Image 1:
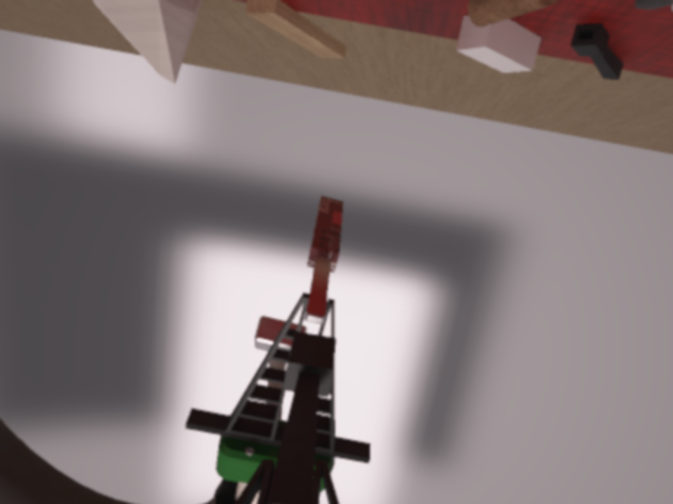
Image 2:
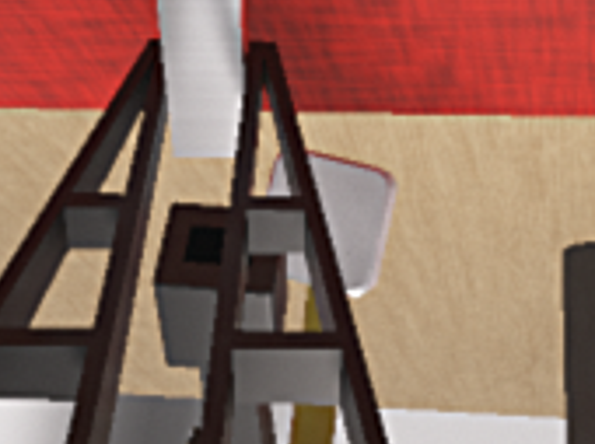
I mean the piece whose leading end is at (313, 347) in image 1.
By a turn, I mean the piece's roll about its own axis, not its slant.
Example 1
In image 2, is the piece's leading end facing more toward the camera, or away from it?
toward
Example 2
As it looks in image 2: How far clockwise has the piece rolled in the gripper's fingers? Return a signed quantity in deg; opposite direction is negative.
-9
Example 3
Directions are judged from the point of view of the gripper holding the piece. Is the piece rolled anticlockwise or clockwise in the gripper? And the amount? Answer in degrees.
clockwise, 9°
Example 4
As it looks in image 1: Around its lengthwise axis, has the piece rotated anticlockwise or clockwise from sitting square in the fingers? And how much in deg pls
clockwise, 9°
